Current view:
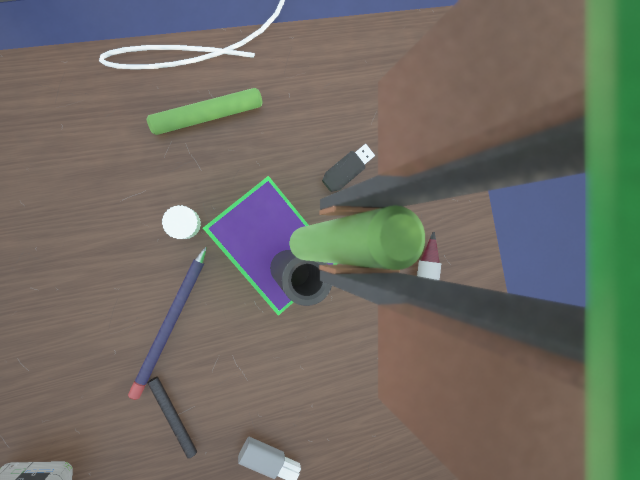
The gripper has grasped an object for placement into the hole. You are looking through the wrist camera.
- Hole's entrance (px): [307, 280]
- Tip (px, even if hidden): [304, 243]
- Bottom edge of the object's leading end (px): [304, 255]
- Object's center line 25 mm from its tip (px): [322, 242]
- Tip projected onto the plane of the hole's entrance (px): [301, 243]

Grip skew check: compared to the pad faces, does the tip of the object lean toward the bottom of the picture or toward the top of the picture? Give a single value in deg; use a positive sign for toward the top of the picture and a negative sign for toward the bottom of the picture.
-1

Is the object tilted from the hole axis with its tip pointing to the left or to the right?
Left

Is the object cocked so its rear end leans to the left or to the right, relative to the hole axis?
Right

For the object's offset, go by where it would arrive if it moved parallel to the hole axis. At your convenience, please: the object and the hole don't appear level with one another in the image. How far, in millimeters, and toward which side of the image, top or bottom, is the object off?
Toward the top, 16 mm

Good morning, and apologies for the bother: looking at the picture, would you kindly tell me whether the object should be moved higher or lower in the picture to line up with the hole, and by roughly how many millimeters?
Lower, by 16 mm

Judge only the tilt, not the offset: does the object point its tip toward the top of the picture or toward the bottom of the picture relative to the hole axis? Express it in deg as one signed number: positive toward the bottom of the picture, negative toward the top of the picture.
1

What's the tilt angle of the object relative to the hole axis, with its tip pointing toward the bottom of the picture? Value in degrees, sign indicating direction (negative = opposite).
1
